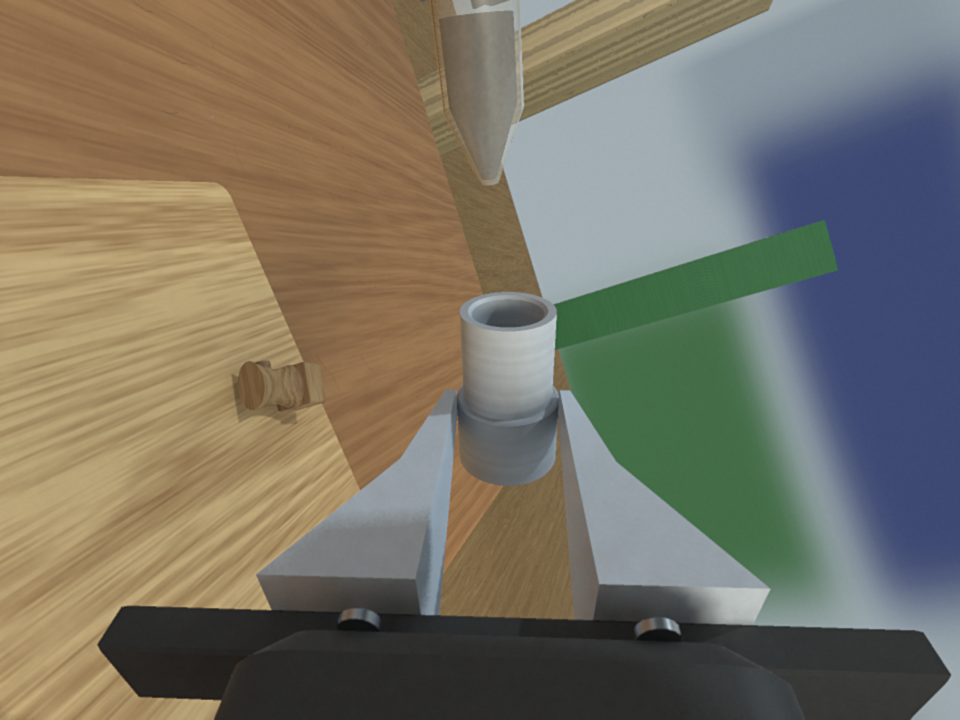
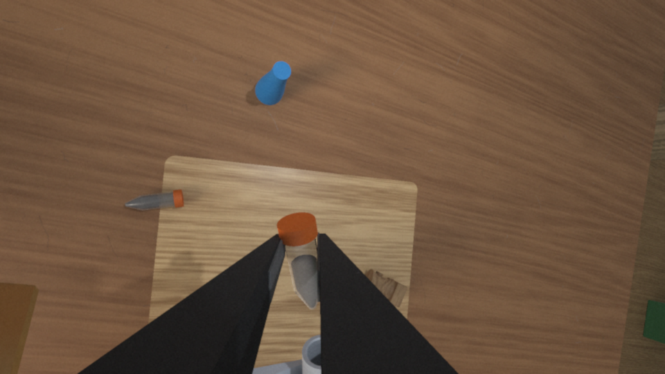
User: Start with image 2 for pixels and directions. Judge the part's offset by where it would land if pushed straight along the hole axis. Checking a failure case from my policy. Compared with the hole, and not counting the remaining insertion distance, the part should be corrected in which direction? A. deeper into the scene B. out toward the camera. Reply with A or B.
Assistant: B
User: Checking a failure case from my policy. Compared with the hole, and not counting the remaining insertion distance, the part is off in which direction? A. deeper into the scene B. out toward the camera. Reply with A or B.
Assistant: A
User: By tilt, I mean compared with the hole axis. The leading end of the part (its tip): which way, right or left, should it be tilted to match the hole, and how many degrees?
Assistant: Left, 8°
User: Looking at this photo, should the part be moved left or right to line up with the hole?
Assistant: It should be moved right.
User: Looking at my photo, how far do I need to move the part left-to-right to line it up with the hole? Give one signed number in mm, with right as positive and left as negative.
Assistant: +5 mm
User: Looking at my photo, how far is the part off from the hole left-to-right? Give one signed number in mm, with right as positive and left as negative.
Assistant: -5 mm
